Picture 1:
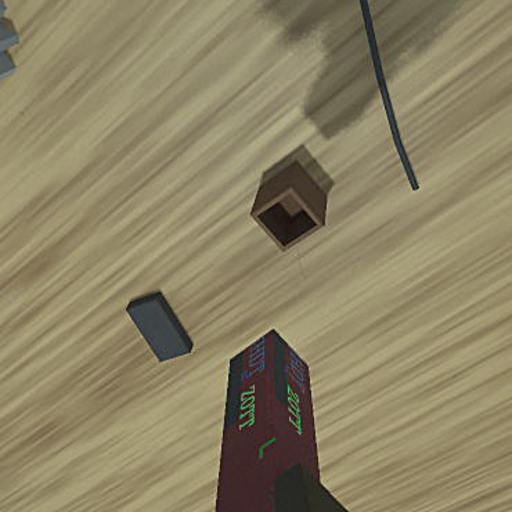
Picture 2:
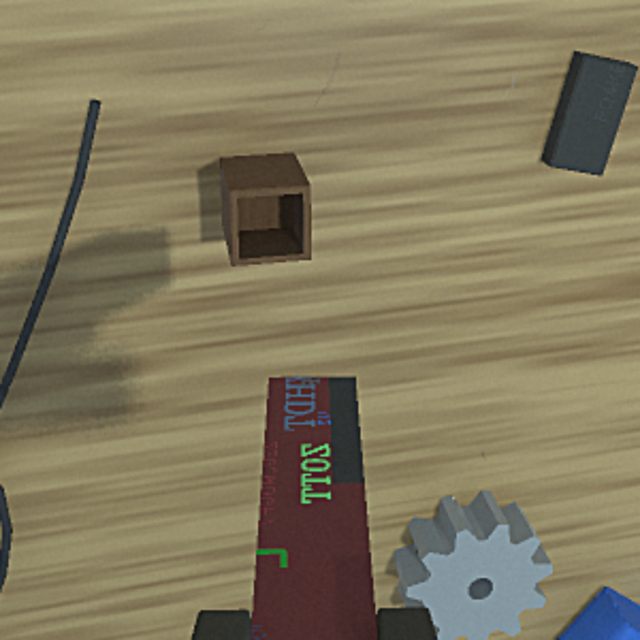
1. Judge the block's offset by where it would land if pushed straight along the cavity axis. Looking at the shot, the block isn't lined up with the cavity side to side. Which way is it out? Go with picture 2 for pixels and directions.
Left
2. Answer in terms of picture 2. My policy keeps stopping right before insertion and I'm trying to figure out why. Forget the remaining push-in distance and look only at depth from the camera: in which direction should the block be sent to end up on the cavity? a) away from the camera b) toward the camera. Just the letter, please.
a
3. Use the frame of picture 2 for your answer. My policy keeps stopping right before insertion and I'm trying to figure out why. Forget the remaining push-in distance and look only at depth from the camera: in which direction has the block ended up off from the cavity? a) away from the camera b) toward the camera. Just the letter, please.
b
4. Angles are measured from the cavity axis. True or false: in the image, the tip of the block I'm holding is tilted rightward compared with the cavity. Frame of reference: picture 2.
True
